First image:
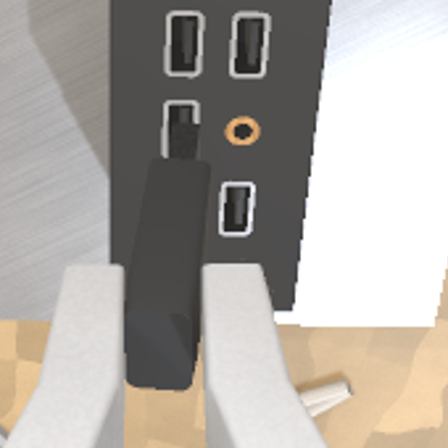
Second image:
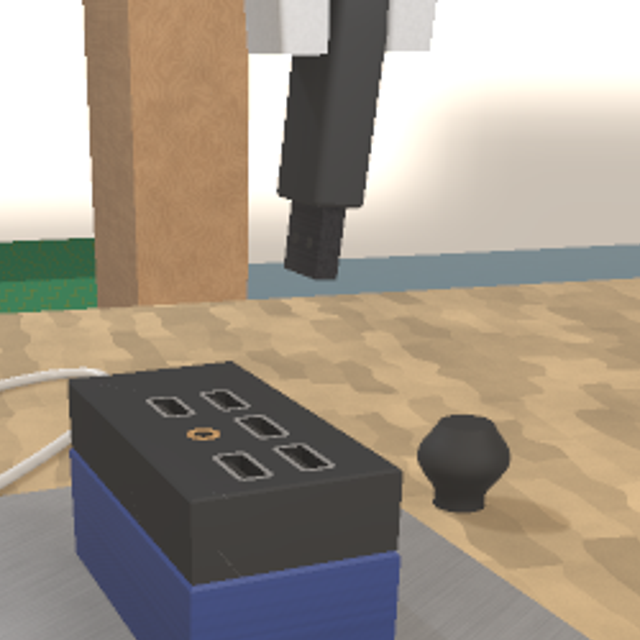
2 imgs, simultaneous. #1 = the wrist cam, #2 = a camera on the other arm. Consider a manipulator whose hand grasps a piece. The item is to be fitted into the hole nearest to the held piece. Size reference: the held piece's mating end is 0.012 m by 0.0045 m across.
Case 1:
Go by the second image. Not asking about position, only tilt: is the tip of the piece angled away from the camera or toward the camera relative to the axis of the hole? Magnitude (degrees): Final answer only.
3° toward
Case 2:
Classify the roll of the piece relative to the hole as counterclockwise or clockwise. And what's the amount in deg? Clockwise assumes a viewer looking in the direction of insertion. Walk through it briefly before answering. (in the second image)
Across its tip, its midline runs from [298, 274] to [320, 274]
Matched to the hole, that would run from [297, 274] to [321, 274]
So it's rolled about 2° counterclockwise
So: 2° counterclockwise
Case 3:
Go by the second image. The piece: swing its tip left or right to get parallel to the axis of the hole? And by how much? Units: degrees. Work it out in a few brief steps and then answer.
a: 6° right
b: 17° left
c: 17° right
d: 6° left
Tip at [309, 274]
30 mm back along its center line: [333, 87]
If it were straight, that would be at [315, 86]
The difference has a component of 17.6 px right
At about 6.13 px/mm, that's 17.6 / 6.13 = 2.9 mm
Its tail end leans asin(2.9 / 30) = 6° that way, so its tip points left
So: a
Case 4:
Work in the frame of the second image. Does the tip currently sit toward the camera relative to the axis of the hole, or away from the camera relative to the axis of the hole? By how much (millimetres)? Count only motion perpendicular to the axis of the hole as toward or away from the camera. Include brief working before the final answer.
The second image: tip at [309, 274], hole at [303, 457]
The first image: tip at [186, 151], hole at [184, 44]
Let g be the gap along the axis, d the offset away from the second image's camera, and s the offset to the right in the second image
s ≈ 0.1 mm
In the second image it looks 31.8 mm out along the axis: 0.94 g + 0.33 d = 31.8
In the first image it looks 17.7 mm out along the axis: 0.51 g + 0.74 d - 0.43 s = 17.7
Solving: g = 33.5 mm, d = 0.9 mm
So: 0.9 mm away
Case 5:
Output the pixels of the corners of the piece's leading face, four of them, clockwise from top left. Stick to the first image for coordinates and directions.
[172, 121], [200, 122], [199, 181], [172, 179]
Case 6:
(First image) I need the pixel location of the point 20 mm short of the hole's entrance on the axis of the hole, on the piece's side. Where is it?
[186, 103]
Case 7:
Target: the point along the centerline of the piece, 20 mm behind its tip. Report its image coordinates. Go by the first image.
[175, 230]
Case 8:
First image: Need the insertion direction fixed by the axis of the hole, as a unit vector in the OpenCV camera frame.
[0.00, -0.54, 0.84]
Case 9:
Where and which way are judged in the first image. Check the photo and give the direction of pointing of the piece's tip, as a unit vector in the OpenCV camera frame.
[0.10, -0.54, 0.84]
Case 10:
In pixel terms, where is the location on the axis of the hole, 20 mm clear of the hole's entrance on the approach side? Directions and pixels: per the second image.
[306, 351]
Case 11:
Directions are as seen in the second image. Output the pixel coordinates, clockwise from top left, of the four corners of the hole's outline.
[277, 448], [301, 445], [330, 466], [305, 469]
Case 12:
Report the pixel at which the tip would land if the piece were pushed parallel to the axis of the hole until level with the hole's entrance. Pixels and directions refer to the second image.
[303, 456]
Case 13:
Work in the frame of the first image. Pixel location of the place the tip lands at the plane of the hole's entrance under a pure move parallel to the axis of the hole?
[182, 47]
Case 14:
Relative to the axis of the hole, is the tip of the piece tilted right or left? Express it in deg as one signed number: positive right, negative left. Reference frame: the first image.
+6
